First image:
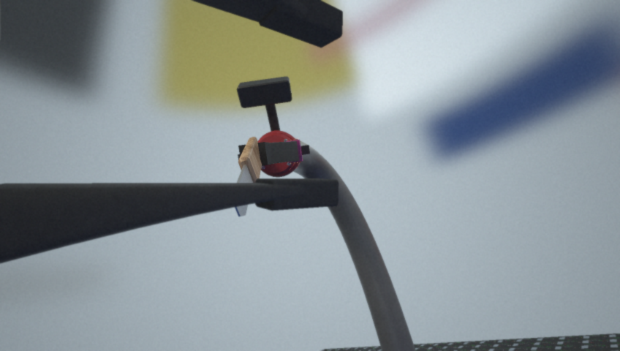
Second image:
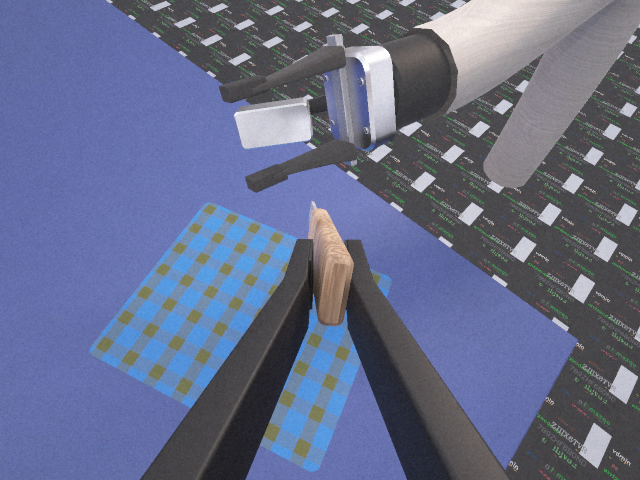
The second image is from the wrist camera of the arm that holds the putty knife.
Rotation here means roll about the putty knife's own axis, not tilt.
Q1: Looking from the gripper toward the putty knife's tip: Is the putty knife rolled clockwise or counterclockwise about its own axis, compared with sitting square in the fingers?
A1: Clockwise

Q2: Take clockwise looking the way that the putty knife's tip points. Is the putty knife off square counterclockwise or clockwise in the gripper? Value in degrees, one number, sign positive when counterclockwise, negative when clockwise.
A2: -8.3

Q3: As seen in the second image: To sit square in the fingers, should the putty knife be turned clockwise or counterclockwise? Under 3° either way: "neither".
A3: Counterclockwise
